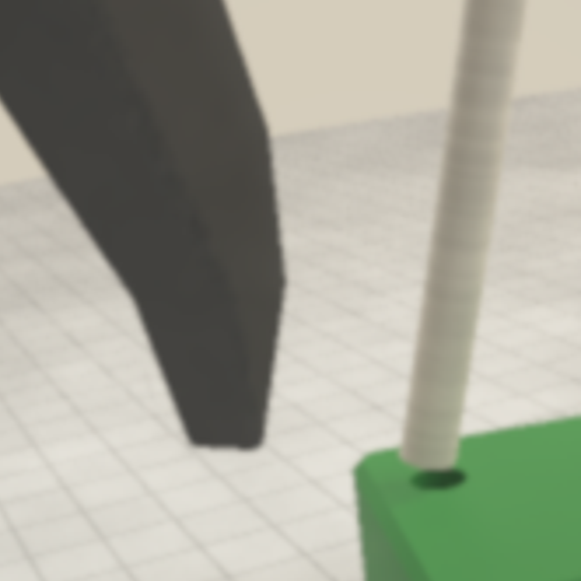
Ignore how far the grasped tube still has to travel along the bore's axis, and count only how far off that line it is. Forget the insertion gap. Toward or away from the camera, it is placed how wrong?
Too much toward the camera
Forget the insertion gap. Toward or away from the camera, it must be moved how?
Away from the camera
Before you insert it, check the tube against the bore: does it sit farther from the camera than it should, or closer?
Closer
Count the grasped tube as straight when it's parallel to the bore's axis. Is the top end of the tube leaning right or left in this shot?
Right.
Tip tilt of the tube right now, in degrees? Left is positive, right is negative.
+12°
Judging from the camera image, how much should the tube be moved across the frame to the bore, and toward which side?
1.3 mm toward the right
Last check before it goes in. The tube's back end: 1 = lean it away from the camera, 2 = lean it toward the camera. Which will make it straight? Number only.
1
